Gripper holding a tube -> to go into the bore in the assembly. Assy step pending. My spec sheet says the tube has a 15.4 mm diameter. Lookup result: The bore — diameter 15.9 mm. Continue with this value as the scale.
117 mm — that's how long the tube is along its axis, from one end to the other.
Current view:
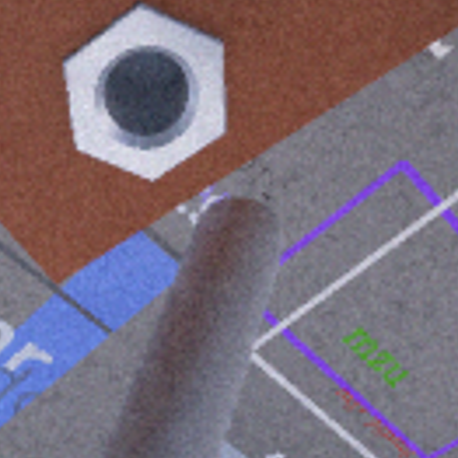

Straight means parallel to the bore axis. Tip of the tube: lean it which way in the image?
Left
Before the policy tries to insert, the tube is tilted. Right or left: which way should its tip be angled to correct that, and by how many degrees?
Left, 15 degrees
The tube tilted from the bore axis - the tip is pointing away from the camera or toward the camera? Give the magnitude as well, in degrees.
Away, 3°
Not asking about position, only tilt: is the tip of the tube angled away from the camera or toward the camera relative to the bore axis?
Away
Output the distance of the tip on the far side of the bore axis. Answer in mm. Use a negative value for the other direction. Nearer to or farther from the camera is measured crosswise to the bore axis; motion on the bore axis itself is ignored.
7.6
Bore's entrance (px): [146, 99]
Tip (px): [238, 239]
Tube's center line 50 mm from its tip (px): [167, 438]
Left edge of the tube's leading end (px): [194, 238]
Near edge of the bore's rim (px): [141, 56]
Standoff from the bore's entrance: 35.9 mm
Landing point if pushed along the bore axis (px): [226, 128]
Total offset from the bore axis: 16.2 mm
